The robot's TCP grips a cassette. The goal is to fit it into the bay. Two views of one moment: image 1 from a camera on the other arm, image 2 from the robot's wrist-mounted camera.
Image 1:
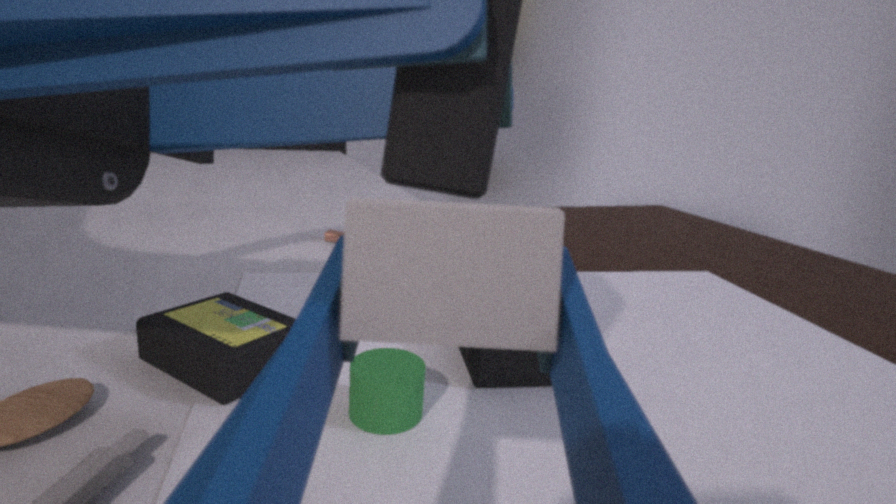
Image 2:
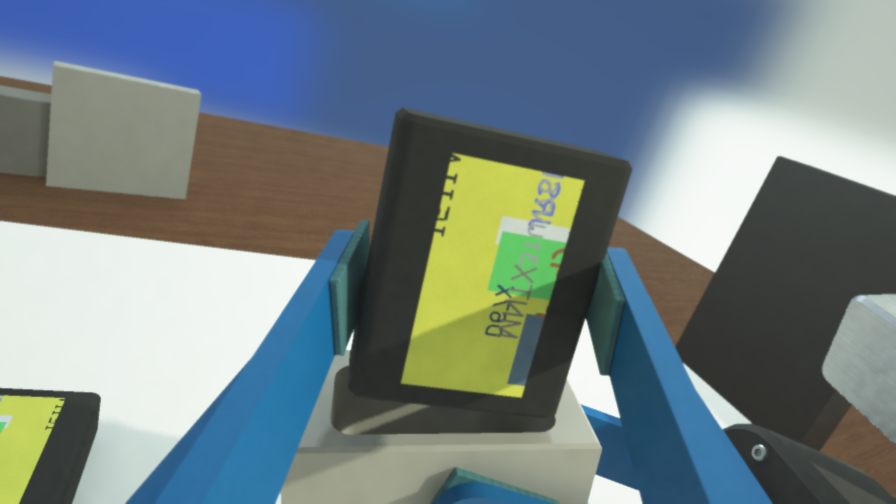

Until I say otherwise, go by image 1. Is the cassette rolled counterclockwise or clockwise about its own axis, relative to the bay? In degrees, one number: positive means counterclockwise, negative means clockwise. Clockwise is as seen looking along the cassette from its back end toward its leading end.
1
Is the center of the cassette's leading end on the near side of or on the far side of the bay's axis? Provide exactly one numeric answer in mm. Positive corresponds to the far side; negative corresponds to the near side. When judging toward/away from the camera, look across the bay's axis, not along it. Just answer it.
-0.8
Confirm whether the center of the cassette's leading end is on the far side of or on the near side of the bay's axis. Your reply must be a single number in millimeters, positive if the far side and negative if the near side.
-0.8
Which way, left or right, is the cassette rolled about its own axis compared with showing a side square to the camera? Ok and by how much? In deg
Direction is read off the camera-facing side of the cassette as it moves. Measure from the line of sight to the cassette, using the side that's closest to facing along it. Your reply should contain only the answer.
1° left
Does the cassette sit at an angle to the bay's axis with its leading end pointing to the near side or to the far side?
Far side
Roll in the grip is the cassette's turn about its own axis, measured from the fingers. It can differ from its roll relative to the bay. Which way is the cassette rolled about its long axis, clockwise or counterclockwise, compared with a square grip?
Counterclockwise
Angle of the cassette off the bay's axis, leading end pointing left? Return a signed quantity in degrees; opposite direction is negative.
7
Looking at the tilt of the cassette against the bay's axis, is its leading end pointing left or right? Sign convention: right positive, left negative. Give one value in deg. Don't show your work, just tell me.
-7
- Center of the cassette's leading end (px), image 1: (435, 181)
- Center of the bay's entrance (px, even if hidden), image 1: (448, 205)
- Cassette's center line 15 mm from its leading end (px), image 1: (447, 110)
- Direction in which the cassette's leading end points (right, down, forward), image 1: [-0.17, 0.96, 0.20]
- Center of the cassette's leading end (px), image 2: (449, 386)
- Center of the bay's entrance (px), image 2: (442, 396)
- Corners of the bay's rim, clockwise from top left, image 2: (336, 363), (533, 365), (561, 432), (328, 435)
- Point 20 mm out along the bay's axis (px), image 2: (450, 320)
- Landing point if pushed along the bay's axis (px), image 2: (447, 404)
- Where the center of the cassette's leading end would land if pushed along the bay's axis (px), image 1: (434, 205)
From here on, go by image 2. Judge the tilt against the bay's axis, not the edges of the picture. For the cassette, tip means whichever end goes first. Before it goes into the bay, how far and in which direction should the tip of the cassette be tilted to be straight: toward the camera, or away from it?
8° away from the camera
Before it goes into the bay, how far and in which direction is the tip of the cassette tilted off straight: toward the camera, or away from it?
8° toward the camera
